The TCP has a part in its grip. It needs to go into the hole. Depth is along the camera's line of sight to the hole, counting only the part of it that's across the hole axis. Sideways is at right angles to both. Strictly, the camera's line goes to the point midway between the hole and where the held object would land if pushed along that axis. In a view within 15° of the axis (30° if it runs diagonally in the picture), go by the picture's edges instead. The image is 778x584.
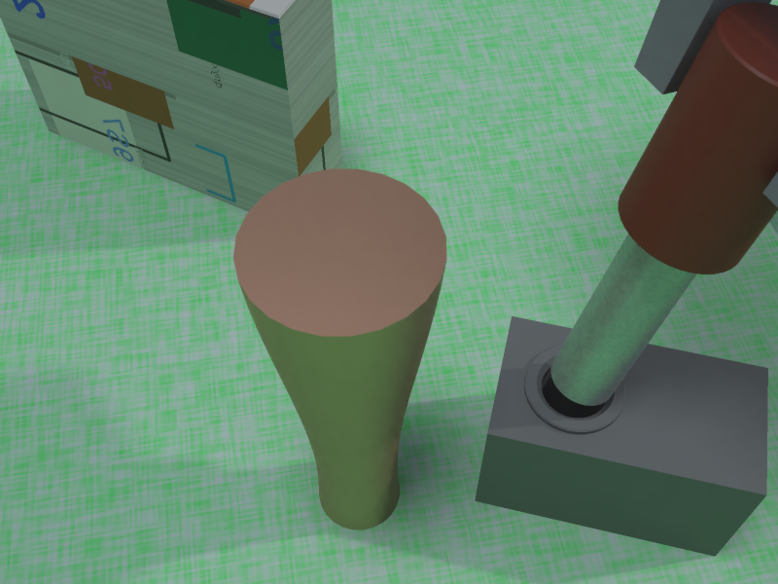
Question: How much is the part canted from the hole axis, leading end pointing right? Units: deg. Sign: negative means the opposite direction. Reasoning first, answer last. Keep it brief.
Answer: Leading end at (581, 379)
50 mm back along its center line: (664, 250)
If it were straight, that would be at (620, 262)
The difference has a component of 38.3 px right
At about 4.75 px/mm, that's 38.3 / 4.75 = 8.1 mm
Its tail end leans asin(8.1 / 50) = 9° that way, so its leading end points left
Answer: -9
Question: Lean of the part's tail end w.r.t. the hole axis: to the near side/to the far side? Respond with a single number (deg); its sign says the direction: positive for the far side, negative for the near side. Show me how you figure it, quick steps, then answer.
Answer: If it were straight, the part would be seen about 32° from end-on
It's seen about 42° from end-on
Its tail end leans 42 - 32 = 10° to the far side, so its leading end points to the near side
Answer: 10
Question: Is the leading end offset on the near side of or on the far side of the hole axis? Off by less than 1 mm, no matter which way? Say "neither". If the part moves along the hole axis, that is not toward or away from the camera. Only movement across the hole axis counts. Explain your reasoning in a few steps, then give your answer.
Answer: Leading end at (581, 379), hole at (575, 385)
Gap along the axis ≈ 4.4 mm
Pushed straight in, it lands at (578, 387)
Its miss has a component of 1.0 px to the near side
Scale that way ≈ 3.24 px/mm
Offset = 1.0 / 3.24 = 0.3 mm
Answer: neither
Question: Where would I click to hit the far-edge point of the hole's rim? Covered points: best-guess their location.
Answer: (584, 359)
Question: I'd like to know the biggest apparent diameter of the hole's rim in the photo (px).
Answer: 68
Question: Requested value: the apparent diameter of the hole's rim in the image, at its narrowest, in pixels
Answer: 56
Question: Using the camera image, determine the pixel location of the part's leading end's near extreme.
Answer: (574, 401)
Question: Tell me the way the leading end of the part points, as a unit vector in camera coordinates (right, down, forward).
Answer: [-0.22, 0.63, 0.74]
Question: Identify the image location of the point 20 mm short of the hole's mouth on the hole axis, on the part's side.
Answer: (588, 345)
